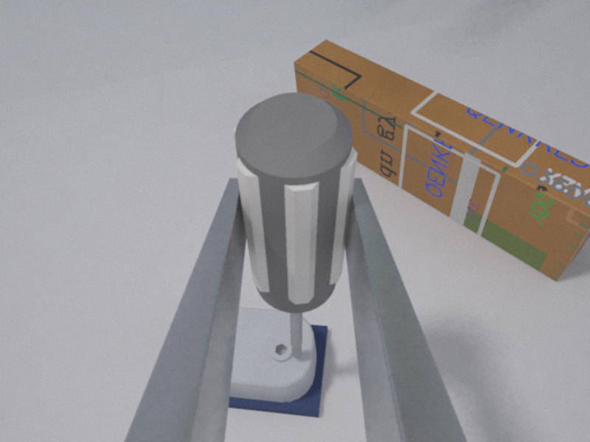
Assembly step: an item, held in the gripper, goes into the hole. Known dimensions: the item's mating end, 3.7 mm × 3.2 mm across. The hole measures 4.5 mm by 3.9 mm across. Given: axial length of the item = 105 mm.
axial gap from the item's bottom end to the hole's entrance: 1 mm
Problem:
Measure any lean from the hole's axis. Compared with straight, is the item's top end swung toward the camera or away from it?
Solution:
The top end is swung toward the camera.
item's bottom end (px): [296, 353]
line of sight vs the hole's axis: 24°
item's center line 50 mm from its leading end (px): [295, 279]
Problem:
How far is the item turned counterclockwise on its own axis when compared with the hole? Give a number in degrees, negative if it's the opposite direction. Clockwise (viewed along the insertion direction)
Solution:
8
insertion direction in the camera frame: [0.09, 0.60, 0.79]
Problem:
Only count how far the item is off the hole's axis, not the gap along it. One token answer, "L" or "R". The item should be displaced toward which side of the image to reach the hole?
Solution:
L
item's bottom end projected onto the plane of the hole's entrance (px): [297, 355]
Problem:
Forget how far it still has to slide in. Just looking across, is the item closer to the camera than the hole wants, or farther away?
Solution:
closer
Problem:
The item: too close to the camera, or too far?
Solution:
Too close
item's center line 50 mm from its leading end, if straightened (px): [279, 277]
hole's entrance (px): [281, 349]
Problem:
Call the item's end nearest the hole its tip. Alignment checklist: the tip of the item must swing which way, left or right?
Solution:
right
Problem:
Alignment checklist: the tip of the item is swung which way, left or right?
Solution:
left
